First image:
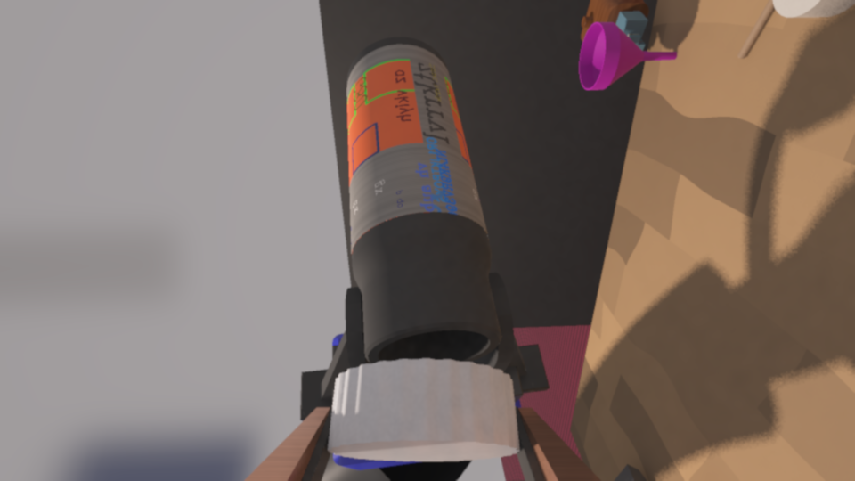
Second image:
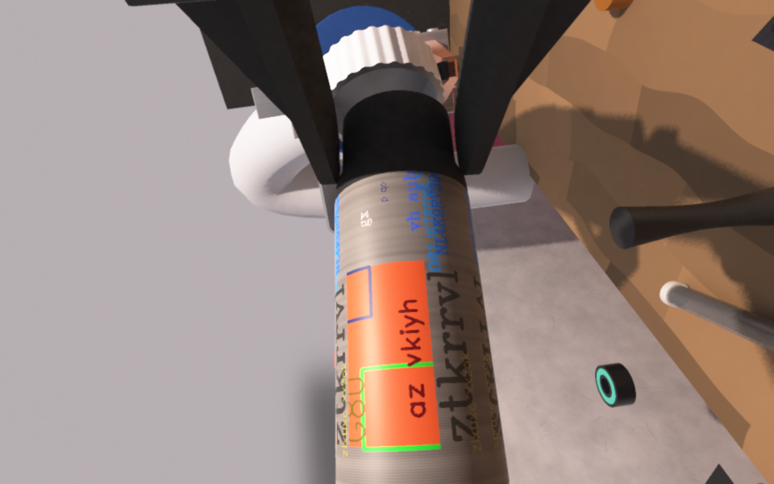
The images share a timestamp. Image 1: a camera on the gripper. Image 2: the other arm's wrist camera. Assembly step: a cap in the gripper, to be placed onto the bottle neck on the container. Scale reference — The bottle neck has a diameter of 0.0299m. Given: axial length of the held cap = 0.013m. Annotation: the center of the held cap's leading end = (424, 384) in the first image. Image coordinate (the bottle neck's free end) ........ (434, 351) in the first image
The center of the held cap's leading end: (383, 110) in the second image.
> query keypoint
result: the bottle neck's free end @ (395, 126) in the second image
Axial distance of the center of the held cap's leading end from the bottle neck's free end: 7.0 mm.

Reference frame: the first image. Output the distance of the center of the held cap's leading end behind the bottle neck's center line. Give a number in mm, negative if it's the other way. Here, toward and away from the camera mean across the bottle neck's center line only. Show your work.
The first image: leading end at (424, 384), bottle neck at (434, 351)
The second image: leading end at (383, 110), bottle neck at (395, 126)
Let g be the gap along the axis, d the offset away from the first image's camera, and s the offset to the right in the first image
s ≈ -3.0 mm
In the first image it looks 6.3 mm out along the axis: 0.95 g + 0.3 d + 0.01 s = 6.3
In the second image it looks 4.9 mm out along the axis: 0.79 g + 0.61 d - 0.04 s = 4.9
Solving: g = 7.1 mm, d = -1.3 mm
So: -1.3

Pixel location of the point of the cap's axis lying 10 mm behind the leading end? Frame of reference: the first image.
(423, 437)

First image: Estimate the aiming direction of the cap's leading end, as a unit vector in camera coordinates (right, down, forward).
[0.00, -0.84, 0.54]

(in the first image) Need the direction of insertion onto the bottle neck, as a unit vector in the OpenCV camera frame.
[-0.12, -0.83, 0.54]

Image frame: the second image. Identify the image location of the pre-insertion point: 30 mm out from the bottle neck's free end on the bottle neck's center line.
(390, 46)

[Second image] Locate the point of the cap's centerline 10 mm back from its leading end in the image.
(378, 83)

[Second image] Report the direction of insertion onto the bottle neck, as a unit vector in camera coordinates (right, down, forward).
[0.05, 0.92, -0.38]

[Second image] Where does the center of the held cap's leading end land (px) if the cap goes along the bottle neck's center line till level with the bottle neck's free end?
(385, 130)

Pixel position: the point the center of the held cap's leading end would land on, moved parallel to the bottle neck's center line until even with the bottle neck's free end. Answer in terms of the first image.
(420, 351)

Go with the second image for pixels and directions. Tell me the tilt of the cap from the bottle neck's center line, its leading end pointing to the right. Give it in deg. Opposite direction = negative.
7

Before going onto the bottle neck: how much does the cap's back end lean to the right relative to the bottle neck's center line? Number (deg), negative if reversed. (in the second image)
-7
